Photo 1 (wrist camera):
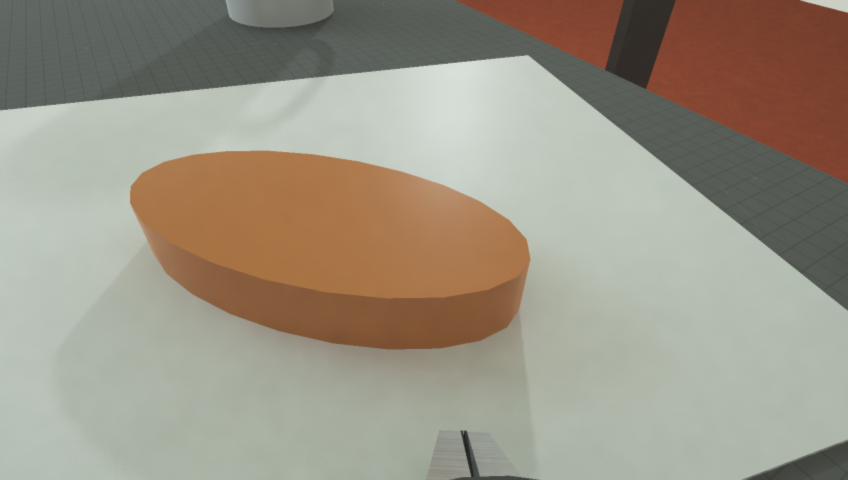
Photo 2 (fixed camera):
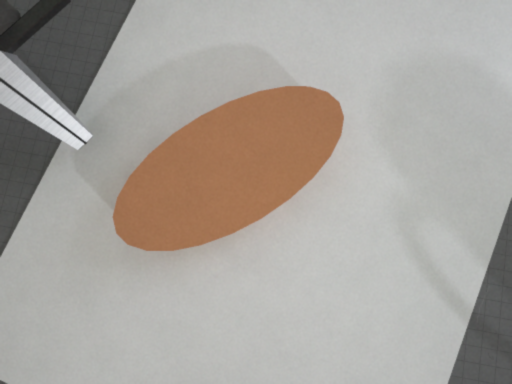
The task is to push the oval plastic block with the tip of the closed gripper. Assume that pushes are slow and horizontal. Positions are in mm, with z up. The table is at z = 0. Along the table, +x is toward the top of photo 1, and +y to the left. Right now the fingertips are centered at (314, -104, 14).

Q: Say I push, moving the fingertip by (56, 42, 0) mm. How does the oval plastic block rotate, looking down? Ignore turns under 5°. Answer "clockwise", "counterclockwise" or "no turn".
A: no turn
